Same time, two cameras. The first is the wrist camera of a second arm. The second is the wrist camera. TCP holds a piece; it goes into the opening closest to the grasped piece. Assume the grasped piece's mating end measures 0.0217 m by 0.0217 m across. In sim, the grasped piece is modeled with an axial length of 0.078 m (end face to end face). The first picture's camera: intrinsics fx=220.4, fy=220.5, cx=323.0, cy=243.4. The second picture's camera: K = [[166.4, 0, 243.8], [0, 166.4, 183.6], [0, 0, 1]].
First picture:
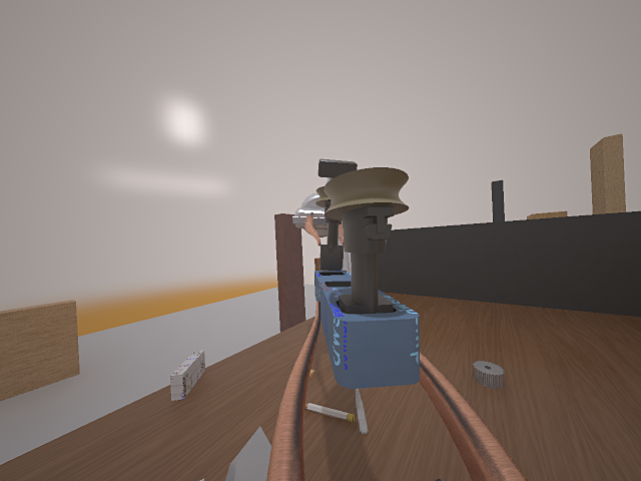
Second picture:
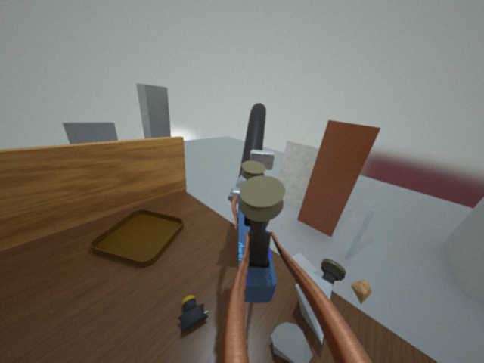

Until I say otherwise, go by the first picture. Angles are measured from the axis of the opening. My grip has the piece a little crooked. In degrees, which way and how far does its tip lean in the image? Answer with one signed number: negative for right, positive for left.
3°
